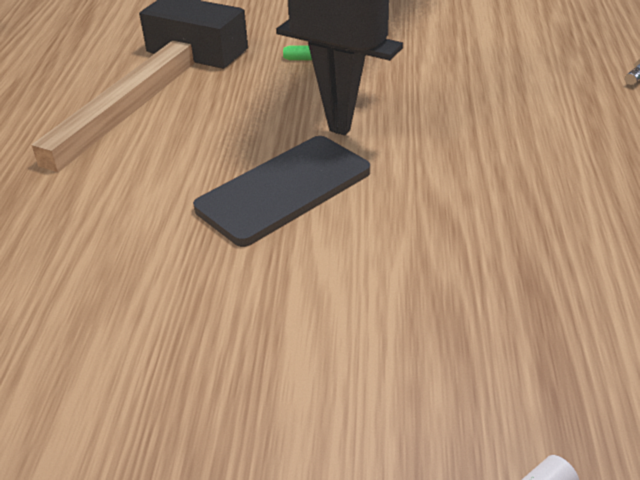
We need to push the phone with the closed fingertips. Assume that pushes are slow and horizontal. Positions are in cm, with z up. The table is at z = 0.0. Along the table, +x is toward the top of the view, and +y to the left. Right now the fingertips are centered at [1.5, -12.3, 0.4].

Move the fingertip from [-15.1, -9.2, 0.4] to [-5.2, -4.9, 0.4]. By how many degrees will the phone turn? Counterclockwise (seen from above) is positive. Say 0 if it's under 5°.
-43
